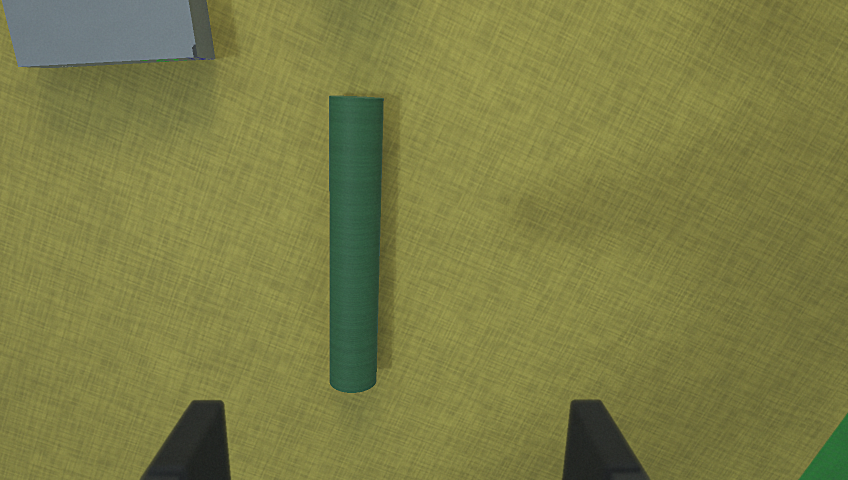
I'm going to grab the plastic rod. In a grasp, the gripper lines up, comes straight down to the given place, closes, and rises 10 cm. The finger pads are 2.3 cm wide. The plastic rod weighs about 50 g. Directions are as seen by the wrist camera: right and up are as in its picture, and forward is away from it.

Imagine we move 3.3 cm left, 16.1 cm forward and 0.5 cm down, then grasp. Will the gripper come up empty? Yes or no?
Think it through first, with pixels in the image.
Open fingertips: (280, 336) and (413, 336)
Their height above the table: 0.8 cm
Way in: clear.
The fingers overlap it by 1.5 cm from their tips.
Width at the pads: 2.3 cm
Once gripped, the pads press on it head-on.
Weight: about 50 g
Center of mass: (354, 249), 4.6 cm horizontally from the middle of where it's gripped
The pads can hold that.
Answer: No

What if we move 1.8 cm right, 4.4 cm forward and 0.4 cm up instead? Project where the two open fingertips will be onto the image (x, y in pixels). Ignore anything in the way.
(355, 378) and (589, 378)

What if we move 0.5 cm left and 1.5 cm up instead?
(205, 381) and (540, 381)
